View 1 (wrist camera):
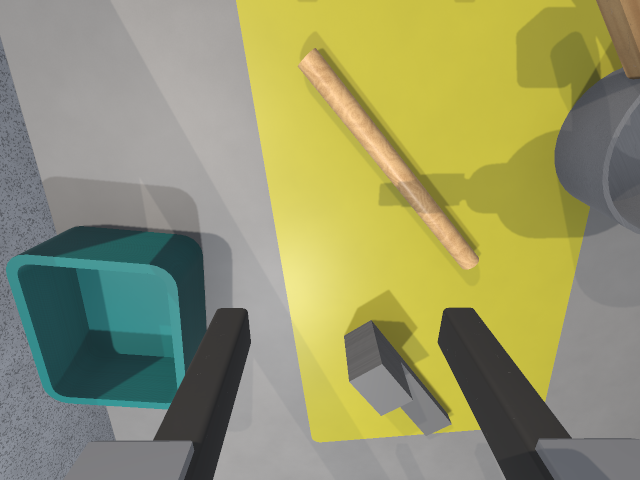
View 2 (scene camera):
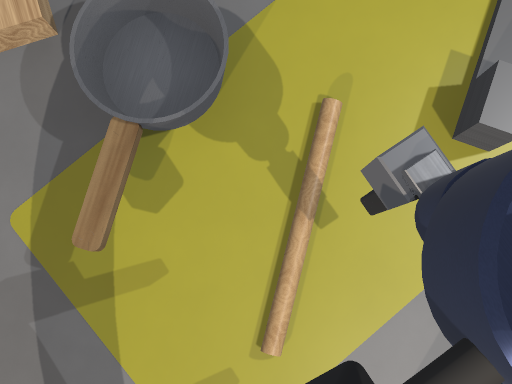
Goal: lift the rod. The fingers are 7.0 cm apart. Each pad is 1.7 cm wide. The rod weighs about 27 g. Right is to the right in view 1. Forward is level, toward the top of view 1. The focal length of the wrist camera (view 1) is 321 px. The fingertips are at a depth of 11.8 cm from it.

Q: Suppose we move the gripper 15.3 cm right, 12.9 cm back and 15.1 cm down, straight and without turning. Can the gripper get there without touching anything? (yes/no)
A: yes

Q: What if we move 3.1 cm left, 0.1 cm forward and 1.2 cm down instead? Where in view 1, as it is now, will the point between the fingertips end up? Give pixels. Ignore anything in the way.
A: (266, 307)

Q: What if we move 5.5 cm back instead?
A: (341, 429)

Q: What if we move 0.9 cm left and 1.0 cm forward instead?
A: (320, 303)

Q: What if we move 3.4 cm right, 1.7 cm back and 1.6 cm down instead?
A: (418, 334)
